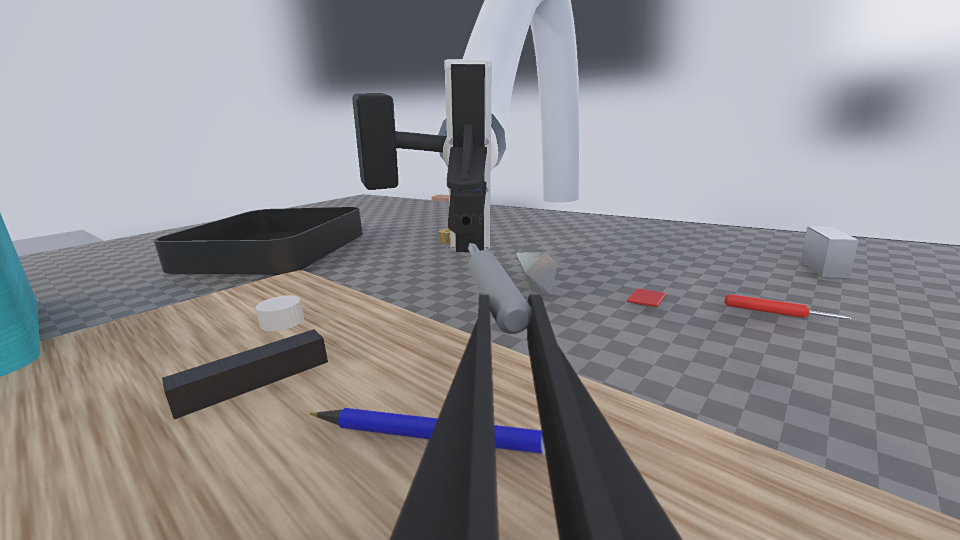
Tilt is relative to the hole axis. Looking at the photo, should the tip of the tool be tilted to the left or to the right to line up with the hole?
To the right.

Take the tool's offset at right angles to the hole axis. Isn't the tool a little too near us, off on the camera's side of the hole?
No

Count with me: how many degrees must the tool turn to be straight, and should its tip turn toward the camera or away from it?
2.5 degrees, toward the camera.

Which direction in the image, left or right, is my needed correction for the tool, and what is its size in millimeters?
Left, 3 mm
